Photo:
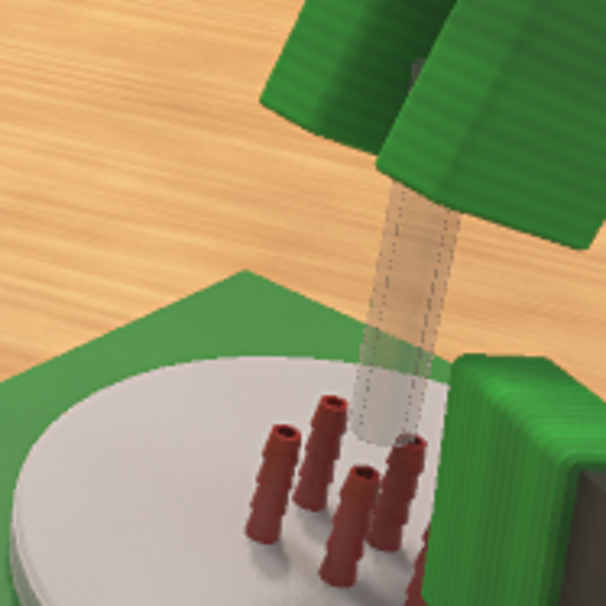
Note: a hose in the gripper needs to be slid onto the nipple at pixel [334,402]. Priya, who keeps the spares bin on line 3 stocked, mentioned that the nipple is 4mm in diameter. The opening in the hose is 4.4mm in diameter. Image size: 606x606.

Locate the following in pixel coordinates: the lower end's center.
(381, 432)
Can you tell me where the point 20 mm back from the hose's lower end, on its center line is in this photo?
(416, 249)
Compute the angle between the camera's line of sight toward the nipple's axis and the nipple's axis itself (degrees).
61 degrees
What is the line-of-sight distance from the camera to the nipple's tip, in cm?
16.1 cm
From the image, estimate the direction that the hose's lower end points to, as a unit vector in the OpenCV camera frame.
[-0.06, 0.90, 0.42]
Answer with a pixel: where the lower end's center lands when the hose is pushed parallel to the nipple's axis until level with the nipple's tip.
(377, 447)
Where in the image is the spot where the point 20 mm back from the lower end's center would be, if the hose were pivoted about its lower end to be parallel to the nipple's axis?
(429, 256)
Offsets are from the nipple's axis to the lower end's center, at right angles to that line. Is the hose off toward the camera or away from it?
toward
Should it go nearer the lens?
No
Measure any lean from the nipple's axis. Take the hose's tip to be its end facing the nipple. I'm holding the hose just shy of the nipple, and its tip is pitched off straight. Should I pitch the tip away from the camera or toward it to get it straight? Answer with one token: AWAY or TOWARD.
AWAY
